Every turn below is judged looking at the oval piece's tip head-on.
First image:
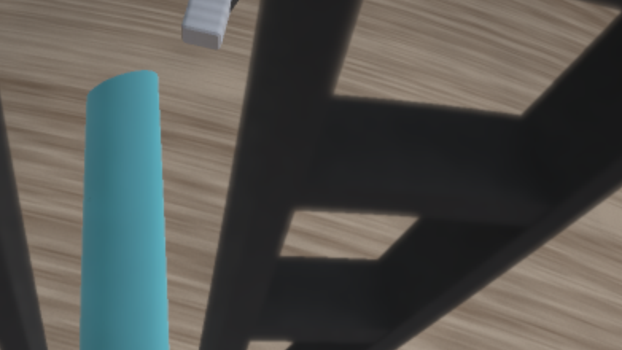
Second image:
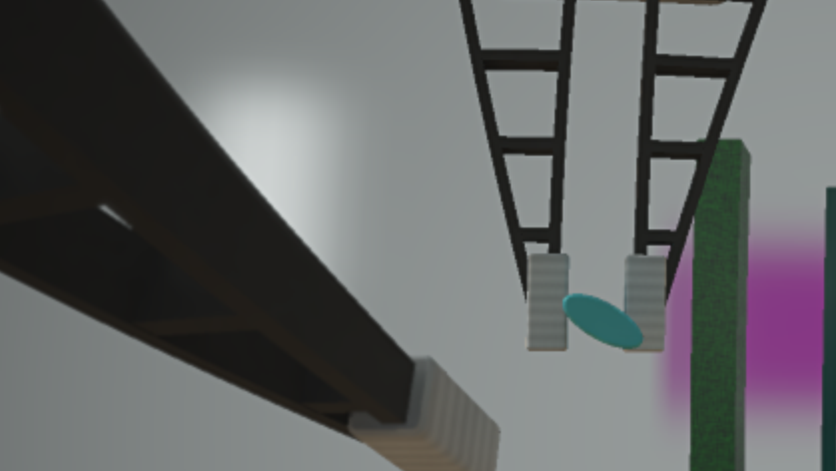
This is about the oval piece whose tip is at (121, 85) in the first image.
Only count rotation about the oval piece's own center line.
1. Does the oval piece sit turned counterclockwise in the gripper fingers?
no
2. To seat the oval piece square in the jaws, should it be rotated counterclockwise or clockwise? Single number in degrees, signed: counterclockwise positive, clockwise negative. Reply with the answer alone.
28
